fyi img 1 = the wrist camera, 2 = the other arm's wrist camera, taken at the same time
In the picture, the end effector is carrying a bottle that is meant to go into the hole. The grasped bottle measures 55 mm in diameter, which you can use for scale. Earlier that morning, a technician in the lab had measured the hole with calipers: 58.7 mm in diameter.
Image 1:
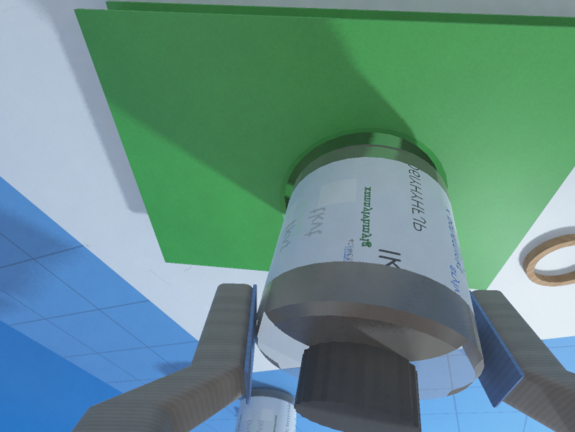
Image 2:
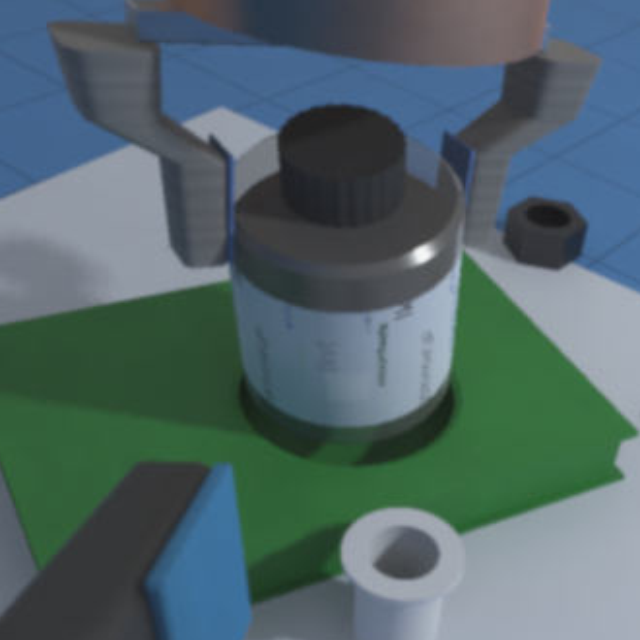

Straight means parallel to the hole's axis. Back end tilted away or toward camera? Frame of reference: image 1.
away

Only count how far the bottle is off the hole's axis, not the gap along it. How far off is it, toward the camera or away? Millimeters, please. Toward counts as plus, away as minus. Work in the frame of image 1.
+2.5 mm

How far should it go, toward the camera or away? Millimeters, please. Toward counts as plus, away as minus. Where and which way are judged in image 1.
-2.5 mm

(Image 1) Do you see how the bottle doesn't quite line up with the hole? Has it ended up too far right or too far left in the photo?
It's ended up too far right.

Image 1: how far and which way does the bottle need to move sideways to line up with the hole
2.0 mm left

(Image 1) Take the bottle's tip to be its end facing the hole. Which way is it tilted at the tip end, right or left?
right

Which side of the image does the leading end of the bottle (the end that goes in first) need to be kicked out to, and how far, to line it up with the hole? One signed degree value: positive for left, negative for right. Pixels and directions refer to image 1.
8°
